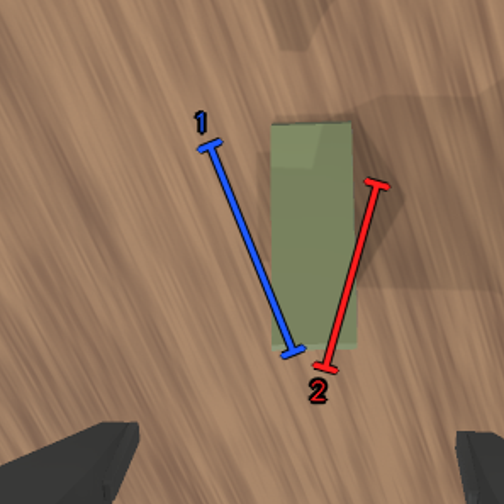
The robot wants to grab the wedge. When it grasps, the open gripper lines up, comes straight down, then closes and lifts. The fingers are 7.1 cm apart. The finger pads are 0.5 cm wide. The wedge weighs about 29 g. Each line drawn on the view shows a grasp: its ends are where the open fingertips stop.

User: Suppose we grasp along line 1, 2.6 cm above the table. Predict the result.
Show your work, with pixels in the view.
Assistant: Open fingertips: (209, 145) and (293, 351)
Way in: clear.
The fingers overlap it by 1.3 cm from their tips.
They meet a corner or a slope.
That's too steep for friction to hold.
Answer: It slips out as the fingers close.
